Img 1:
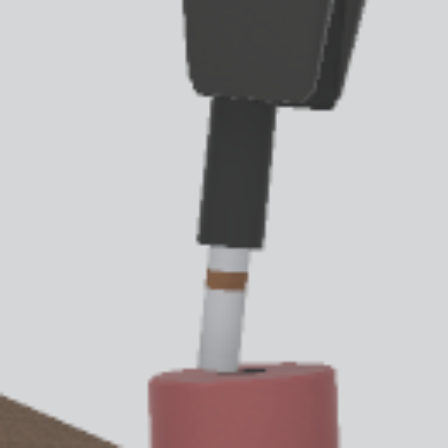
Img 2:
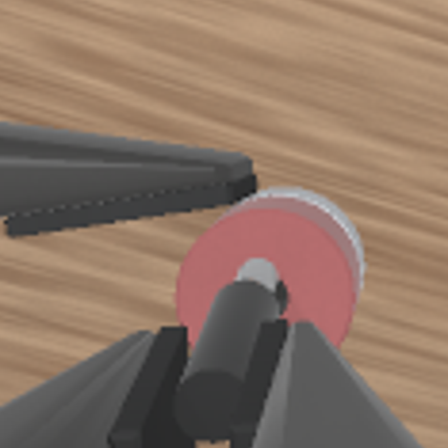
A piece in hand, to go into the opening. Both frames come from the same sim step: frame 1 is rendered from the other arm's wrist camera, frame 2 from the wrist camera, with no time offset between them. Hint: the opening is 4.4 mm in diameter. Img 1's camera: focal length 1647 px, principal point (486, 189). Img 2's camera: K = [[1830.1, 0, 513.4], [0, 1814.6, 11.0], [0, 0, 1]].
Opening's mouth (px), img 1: (242, 371)
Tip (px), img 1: (217, 368)
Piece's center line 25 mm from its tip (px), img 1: (244, 103)
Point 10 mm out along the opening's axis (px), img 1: (238, 265)
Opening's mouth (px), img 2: (264, 298)
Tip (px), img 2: (258, 276)
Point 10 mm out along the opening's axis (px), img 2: (254, 315)
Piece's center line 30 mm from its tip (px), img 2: (221, 382)
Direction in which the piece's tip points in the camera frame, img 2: [-0.04, -0.14, 0.99]
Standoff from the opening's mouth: 0 mm
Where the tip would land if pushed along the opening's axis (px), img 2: (258, 275)
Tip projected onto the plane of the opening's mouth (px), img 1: (218, 373)
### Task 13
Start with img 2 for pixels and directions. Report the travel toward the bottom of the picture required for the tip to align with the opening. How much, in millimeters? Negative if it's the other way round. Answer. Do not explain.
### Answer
2
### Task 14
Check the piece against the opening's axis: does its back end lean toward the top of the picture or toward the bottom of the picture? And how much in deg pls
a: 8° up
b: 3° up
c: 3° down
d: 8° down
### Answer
d
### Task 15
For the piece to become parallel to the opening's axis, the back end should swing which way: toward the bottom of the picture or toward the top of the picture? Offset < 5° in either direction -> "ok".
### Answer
Up
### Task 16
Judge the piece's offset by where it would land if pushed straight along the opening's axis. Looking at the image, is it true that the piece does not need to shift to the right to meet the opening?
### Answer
No
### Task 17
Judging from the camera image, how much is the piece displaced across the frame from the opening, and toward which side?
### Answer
1 mm toward the left
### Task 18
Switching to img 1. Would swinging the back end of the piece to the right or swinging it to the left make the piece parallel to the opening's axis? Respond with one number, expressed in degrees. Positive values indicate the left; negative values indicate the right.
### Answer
8
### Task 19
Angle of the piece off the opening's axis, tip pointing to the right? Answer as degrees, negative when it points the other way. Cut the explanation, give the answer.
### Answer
-8
